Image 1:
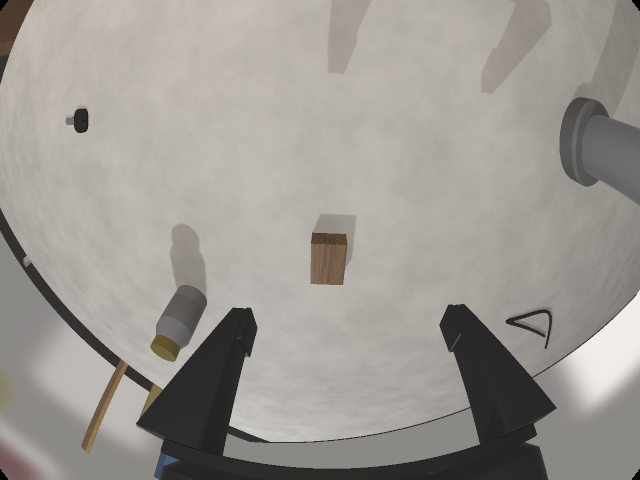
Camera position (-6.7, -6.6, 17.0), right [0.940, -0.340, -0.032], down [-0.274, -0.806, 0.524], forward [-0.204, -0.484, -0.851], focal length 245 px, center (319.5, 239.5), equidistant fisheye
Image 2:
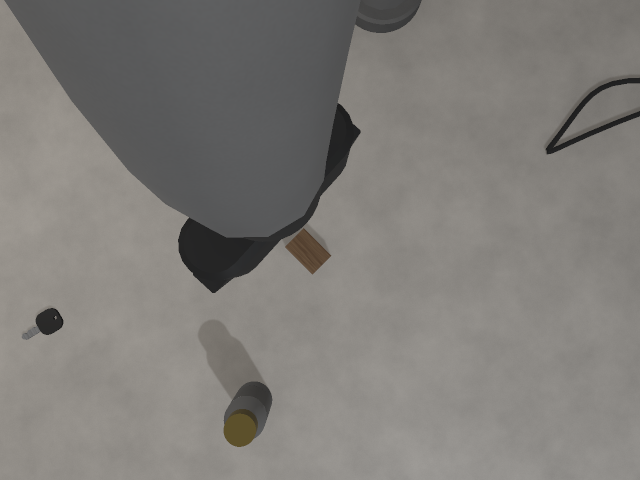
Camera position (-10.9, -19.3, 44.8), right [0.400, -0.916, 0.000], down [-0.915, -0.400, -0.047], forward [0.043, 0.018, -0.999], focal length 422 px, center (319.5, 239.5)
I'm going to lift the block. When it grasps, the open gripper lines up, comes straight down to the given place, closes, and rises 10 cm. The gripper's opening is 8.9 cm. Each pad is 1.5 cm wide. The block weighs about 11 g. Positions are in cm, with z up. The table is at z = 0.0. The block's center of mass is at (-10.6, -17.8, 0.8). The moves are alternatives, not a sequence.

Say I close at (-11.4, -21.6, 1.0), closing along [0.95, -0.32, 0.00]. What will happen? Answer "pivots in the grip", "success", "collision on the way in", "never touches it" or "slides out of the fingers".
never touches it

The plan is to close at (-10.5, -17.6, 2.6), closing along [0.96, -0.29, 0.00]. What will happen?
The fingers miss it, and close on air.

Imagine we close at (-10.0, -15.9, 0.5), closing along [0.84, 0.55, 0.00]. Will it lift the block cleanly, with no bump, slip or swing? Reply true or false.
false

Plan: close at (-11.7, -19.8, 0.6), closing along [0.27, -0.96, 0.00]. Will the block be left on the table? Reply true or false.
true

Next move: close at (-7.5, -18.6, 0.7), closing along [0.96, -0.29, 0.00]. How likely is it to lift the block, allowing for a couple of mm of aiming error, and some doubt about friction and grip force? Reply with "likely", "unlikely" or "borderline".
borderline
